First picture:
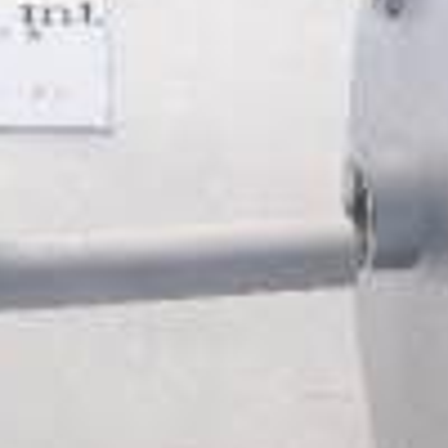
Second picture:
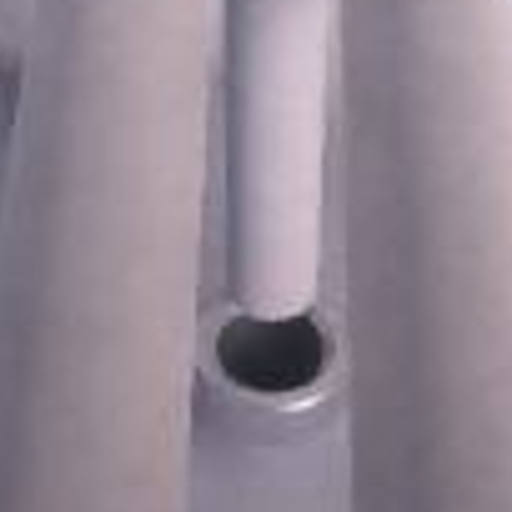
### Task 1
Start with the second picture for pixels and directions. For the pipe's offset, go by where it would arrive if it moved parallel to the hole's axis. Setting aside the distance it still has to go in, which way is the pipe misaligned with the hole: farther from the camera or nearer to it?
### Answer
Farther

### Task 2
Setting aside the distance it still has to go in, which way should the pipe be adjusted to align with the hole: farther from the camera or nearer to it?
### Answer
Nearer
